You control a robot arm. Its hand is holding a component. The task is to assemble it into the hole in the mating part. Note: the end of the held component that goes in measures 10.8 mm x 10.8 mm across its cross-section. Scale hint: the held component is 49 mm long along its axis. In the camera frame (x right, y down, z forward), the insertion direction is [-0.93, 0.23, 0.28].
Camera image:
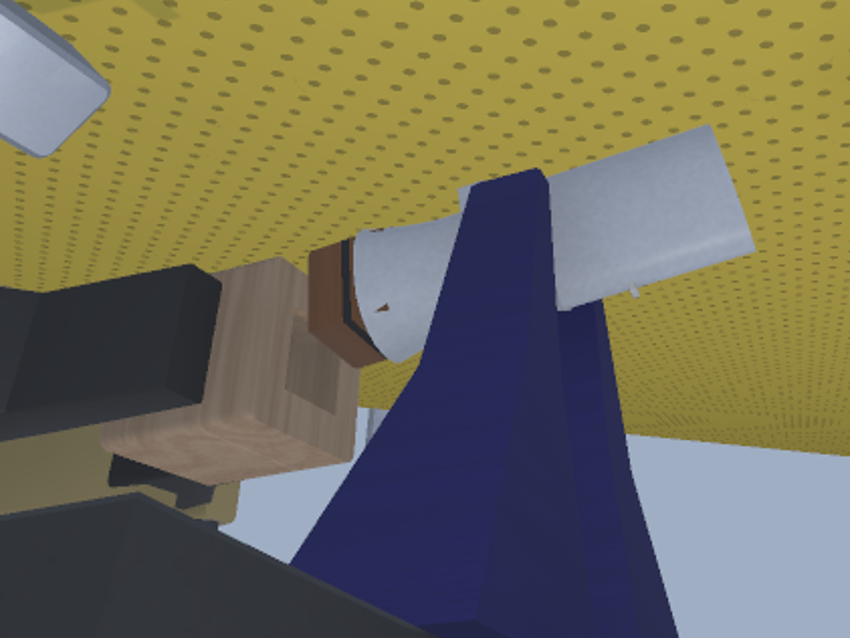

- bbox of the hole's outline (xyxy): [284, 304, 342, 415]
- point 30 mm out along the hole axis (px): (518, 319)
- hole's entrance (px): (315, 361)

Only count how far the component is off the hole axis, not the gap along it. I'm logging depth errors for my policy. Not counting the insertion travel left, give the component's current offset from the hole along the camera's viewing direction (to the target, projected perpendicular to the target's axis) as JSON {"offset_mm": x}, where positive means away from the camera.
{"offset_mm": -13.0}

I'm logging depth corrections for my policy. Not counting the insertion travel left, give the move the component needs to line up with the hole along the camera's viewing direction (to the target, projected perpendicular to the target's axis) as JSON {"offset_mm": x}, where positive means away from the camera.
{"offset_mm": 13.0}

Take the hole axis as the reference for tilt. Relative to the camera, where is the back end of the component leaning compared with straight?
Away from the camera

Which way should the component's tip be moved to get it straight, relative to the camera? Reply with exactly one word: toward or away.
away
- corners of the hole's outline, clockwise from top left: (294, 304), (342, 336), (335, 415), (284, 389)

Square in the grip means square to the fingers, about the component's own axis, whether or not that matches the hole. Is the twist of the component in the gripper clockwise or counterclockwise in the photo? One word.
counterclockwise

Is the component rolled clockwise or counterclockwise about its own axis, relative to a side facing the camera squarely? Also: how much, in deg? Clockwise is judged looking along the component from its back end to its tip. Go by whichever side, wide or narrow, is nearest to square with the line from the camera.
34° clockwise
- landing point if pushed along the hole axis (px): (249, 329)
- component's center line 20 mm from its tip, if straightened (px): (483, 277)

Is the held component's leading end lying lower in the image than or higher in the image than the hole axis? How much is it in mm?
5.7 mm higher

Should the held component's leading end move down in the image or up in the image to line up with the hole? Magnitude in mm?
5.7 mm down
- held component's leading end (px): (330, 311)
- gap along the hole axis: 11.6 mm
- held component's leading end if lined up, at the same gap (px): (390, 345)

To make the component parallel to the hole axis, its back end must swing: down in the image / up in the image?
down

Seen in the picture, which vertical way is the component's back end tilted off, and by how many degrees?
Up, 5°
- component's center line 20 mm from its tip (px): (486, 262)

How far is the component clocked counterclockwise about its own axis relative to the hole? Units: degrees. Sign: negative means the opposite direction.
-2
